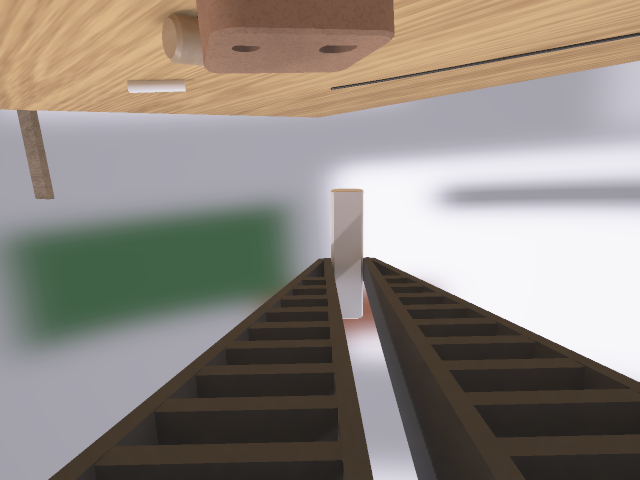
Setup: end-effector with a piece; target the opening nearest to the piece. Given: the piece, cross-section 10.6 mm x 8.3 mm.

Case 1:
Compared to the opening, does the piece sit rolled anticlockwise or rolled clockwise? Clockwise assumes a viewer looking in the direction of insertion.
Anticlockwise
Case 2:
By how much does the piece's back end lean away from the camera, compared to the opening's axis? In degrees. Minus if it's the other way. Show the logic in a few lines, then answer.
Tip at [346, 190]
30 mm back along its center line: [347, 280]
If it were straight, that would be at [352, 281]
The difference has a component of 0.9 px further from the camera
At about 0.9 px/mm, that's 0.9 / 0.9 = 1.0 mm
Its back end leans asin(1.0 / 30) = 2° that way, so its tip points nearer to the camera
Answer: 2
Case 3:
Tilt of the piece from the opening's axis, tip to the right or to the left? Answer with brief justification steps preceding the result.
Tip at [346, 190]
30 mm back along its center line: [347, 280]
If it were straight, that would be at [352, 281]
The difference has a component of 5.5 px to the left
At about 3.02 px/mm, that's 5.5 / 3.02 = 1.8 mm
Its back end leans asin(1.8 / 30) = 3° that way, so its tip points to the right
Answer: Right
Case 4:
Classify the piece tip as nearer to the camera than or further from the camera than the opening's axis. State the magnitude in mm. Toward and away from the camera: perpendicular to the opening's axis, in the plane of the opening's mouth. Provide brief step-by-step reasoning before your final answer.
Tip at [346, 190], opening at [338, 48]
Gap along the axis ≈ 41.7 mm
Pushed straight in, it lands at [338, 48]
Its miss has a component of 0.1 px further from the camera
Scale that way ≈ 0.89 px/mm
Offset = 0.1 / 0.89 = 0.1 mm
Answer: 0.1 mm further
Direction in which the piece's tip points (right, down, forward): [-0.02, -0.97, -0.23]
